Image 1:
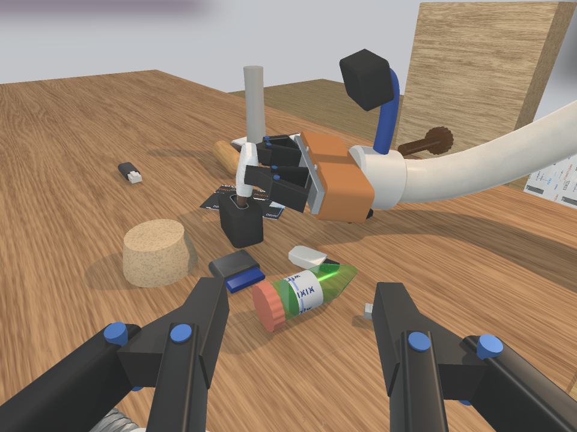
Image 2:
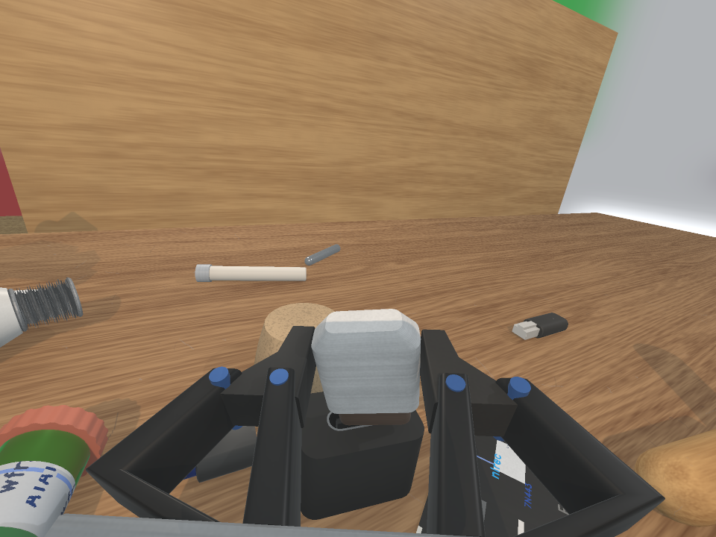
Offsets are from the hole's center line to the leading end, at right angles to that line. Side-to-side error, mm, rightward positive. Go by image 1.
2.0 mm
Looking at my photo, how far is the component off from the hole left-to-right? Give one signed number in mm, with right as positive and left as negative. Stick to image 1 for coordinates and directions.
+2.0 mm
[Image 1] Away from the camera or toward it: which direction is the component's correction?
Toward the camera.
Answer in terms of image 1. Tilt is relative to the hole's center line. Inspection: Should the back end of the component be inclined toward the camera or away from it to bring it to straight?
The back end should be inclined 10° away from the camera.
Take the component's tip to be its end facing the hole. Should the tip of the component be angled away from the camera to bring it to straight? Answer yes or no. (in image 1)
no
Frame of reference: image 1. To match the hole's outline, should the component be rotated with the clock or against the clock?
against
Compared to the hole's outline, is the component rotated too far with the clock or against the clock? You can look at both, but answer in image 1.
with
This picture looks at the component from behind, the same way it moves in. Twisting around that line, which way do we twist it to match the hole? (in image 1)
Counterclockwise.
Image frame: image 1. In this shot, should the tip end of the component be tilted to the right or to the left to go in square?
It should be tilted to the right.
